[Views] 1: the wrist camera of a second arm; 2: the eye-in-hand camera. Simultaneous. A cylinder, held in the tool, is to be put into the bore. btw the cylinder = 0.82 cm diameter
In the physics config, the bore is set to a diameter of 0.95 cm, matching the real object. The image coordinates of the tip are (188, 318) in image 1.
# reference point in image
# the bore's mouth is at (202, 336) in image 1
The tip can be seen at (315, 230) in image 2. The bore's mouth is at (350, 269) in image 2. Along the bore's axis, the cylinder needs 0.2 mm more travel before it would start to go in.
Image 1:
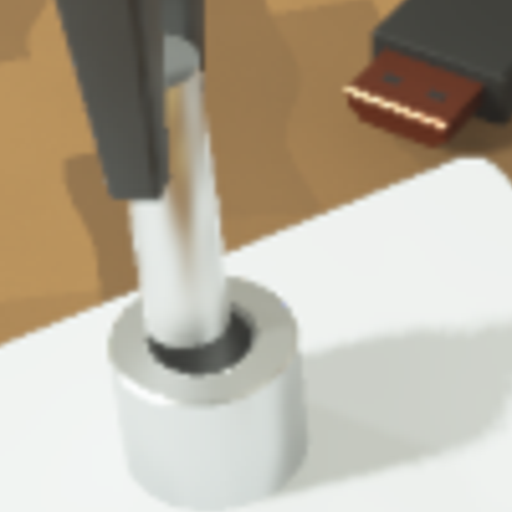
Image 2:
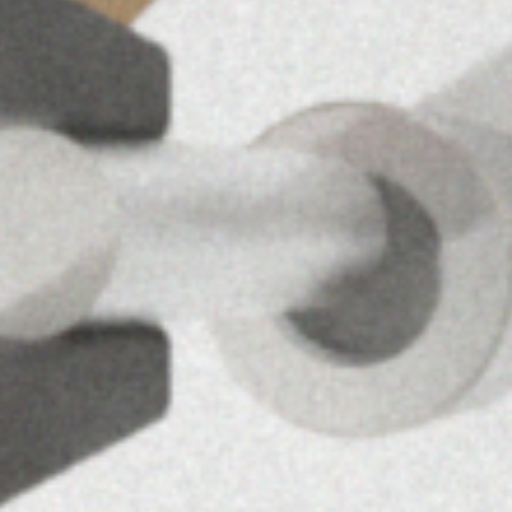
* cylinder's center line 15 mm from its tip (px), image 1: (172, 201)
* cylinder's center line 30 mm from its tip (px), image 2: (42, 233)
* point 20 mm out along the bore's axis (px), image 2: (196, 277)
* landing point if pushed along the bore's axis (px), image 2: (316, 230)
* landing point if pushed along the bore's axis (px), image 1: (188, 319)
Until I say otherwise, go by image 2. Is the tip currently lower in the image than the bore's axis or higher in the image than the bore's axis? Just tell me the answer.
higher
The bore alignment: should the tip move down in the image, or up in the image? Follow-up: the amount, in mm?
down, 2.1 mm
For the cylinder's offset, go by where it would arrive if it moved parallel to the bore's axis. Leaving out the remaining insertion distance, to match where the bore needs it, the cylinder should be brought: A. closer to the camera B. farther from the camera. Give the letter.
A
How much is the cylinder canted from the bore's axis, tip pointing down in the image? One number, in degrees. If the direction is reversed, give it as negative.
-0.2
